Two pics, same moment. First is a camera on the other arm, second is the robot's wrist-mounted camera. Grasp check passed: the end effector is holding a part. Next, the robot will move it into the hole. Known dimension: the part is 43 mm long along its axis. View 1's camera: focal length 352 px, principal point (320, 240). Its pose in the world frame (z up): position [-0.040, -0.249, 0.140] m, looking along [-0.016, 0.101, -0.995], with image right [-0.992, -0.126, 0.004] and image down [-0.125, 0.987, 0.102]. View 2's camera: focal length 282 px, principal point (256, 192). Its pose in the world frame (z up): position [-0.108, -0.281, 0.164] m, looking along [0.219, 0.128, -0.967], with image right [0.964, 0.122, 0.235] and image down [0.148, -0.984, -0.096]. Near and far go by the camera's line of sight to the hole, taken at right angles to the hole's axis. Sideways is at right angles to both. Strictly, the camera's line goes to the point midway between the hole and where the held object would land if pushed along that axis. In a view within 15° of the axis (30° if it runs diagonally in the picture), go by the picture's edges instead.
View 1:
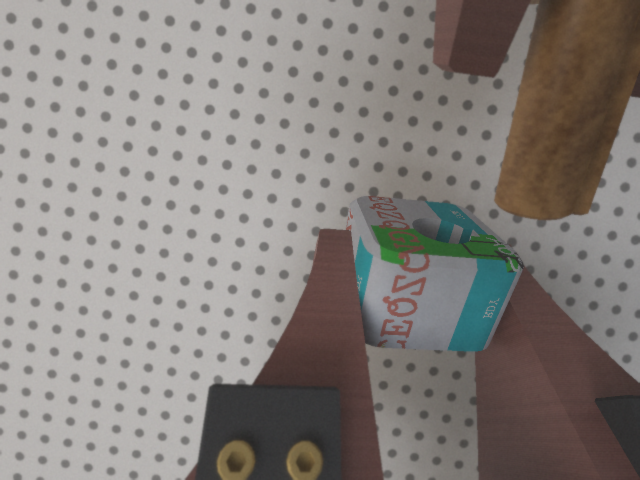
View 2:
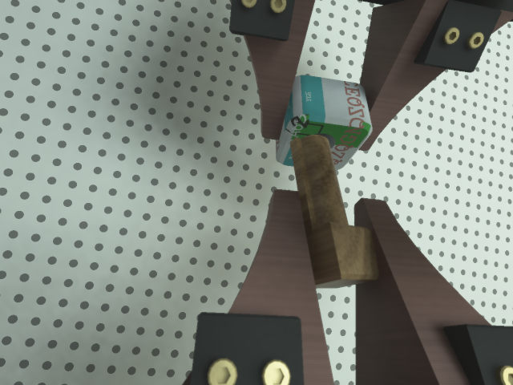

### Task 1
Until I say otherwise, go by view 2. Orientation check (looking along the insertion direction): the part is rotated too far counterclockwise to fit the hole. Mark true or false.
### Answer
False
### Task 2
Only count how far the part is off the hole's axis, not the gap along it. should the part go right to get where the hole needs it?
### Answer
yes
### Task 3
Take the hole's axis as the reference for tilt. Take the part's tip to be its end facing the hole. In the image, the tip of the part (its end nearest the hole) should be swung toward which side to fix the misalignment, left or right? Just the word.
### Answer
right
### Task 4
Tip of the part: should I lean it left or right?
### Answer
Right.
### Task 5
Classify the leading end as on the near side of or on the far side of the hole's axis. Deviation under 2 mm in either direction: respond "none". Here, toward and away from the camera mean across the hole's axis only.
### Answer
Near side
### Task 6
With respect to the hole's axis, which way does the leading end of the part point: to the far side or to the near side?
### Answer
Near side
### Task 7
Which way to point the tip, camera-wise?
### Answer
Away from the camera.
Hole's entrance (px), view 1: (441, 230)
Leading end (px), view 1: (530, 208)
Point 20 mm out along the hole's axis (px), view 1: (471, 129)
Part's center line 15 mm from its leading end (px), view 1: (557, 111)
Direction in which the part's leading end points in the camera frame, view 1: [0.00, 0.90, 0.44]
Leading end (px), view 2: (310, 144)
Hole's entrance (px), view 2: (319, 143)
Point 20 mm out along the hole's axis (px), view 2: (323, 190)
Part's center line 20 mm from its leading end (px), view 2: (322, 201)
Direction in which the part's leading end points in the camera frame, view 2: [-0.09, -0.90, 0.43]
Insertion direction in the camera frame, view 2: [0.03, -0.88, 0.47]
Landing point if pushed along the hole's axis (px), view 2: (308, 119)
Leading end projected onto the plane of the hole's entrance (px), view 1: (508, 262)
